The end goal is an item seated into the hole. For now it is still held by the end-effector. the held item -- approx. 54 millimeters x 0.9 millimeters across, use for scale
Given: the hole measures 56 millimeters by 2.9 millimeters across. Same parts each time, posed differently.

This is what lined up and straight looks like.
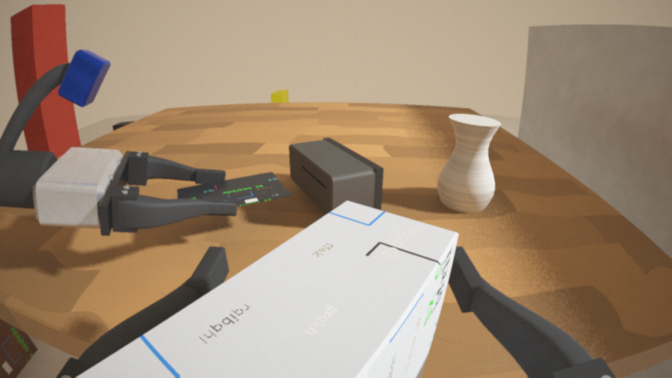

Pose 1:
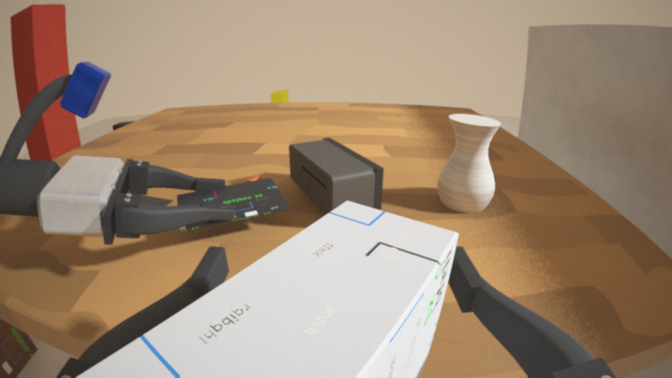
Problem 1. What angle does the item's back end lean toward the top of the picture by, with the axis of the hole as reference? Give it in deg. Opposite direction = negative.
0
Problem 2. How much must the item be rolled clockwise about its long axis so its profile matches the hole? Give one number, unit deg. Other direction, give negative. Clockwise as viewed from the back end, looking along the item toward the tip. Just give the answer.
-6
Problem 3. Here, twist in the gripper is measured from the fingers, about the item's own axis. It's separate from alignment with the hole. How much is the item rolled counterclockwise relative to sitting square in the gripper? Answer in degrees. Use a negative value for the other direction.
-6
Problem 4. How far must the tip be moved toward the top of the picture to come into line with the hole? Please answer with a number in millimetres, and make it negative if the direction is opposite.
7
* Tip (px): (280, 192)
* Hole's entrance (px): (312, 177)
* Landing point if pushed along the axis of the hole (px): (313, 185)
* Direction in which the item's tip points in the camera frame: [0.90, -0.18, 0.40]

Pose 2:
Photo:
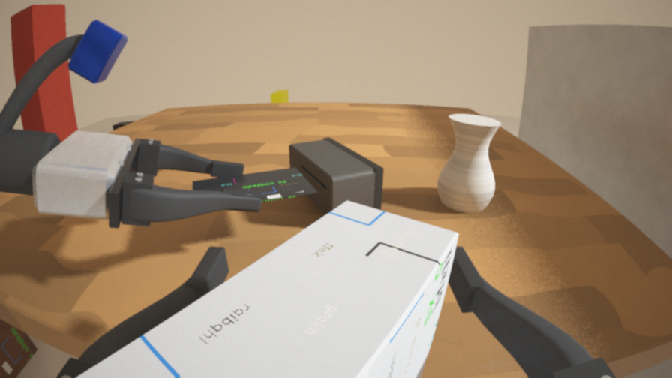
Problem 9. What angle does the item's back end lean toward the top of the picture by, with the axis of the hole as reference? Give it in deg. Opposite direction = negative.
2
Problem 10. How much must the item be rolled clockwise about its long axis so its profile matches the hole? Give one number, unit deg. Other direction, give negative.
0
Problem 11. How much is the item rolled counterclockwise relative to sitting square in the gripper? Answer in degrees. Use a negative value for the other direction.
0
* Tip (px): (305, 179)
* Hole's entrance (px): (312, 177)
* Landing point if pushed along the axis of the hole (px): (323, 176)
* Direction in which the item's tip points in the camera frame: [0.92, -0.14, 0.37]

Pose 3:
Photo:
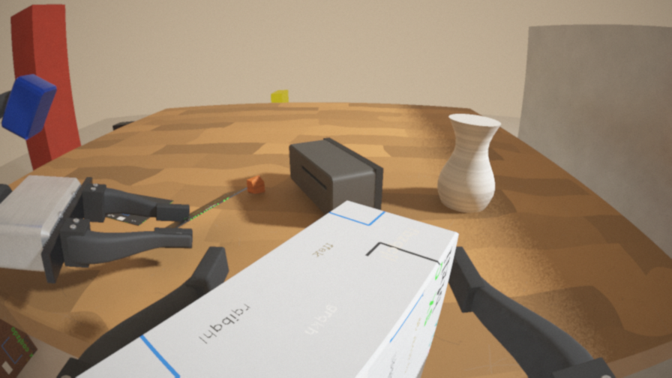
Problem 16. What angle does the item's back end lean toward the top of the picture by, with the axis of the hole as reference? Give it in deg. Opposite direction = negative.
-17
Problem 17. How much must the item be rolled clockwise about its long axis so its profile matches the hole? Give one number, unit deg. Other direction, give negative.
23
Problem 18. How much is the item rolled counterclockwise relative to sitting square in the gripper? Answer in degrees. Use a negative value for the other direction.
21
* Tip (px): (235, 191)
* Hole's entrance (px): (312, 177)
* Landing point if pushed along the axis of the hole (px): (311, 177)
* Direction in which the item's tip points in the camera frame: [0.69, -0.45, 0.57]

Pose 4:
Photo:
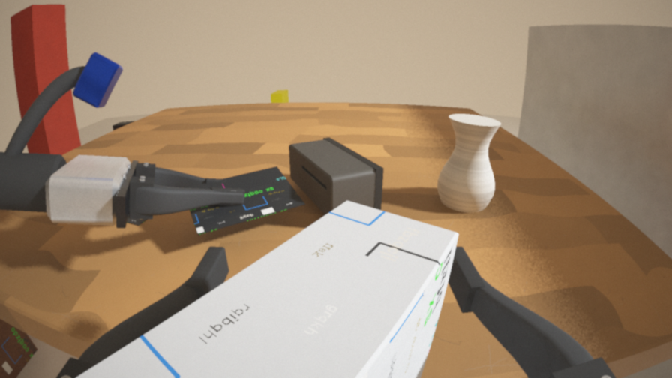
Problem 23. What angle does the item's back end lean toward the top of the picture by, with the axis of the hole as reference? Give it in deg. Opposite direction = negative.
-3
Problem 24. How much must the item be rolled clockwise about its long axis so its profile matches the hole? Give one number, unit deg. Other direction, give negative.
-17
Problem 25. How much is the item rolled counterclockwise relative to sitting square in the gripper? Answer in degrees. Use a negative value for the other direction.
-23
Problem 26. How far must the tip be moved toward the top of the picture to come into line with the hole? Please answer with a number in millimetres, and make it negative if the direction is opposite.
3
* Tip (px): (290, 184)
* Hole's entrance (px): (312, 177)
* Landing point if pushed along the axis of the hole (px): (312, 180)
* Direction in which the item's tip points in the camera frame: [0.84, -0.23, 0.50]

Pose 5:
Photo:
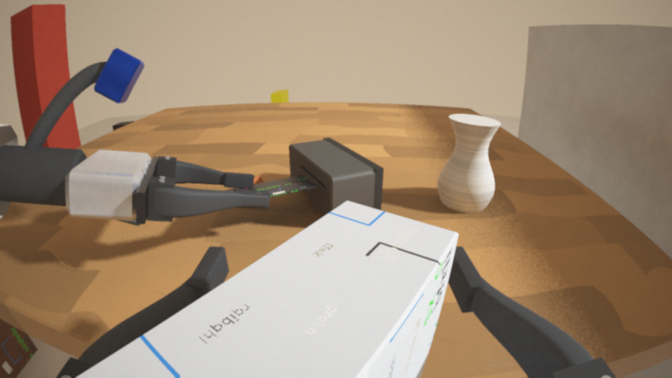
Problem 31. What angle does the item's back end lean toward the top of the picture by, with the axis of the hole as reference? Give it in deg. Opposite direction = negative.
-1
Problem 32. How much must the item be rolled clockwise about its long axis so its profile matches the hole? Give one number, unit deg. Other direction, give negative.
12
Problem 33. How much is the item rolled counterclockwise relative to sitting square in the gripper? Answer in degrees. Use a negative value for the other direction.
6
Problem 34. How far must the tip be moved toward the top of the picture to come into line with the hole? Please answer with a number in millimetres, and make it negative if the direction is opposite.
2
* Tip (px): (309, 180)
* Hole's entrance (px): (312, 177)
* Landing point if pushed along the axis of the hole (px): (313, 179)
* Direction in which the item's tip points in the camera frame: [0.94, -0.20, 0.29]

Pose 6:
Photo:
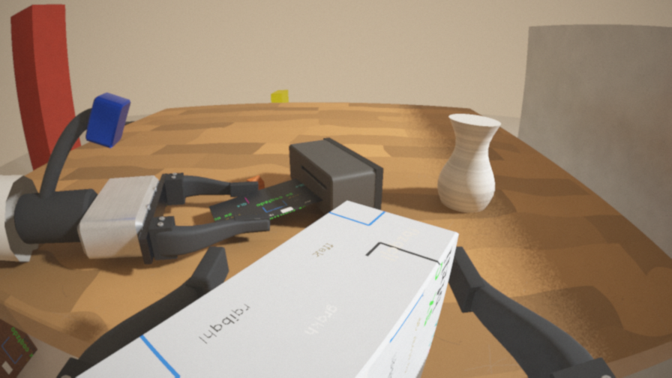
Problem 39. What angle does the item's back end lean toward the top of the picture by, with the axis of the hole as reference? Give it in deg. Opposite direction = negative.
-7
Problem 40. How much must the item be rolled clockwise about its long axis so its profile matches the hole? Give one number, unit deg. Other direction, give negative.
0
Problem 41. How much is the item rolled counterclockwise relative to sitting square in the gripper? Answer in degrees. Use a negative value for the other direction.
0
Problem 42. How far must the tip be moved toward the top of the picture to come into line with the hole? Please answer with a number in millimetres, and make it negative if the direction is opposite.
9
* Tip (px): (308, 188)
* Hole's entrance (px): (312, 177)
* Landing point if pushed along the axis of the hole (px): (311, 188)
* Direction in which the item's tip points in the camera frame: [0.86, -0.30, 0.41]

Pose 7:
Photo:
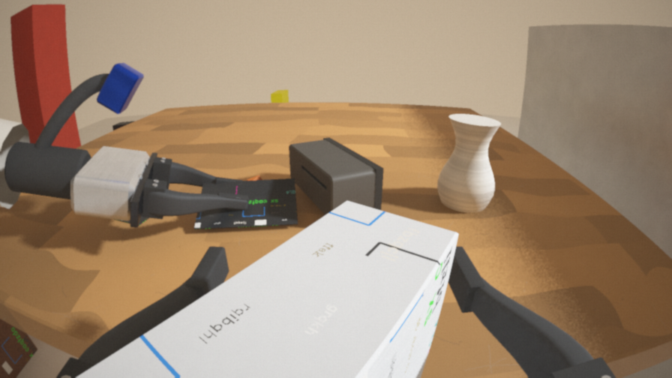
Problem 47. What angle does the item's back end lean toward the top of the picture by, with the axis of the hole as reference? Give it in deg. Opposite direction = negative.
8
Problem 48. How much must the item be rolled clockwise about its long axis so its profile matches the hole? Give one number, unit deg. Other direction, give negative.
-21
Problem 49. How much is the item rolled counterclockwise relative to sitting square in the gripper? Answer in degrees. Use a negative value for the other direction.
-21
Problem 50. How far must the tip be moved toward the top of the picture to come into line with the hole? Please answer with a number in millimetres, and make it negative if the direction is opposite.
17
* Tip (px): (296, 199)
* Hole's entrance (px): (312, 177)
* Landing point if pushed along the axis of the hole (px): (313, 196)
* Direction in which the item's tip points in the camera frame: [0.99, -0.05, 0.14]
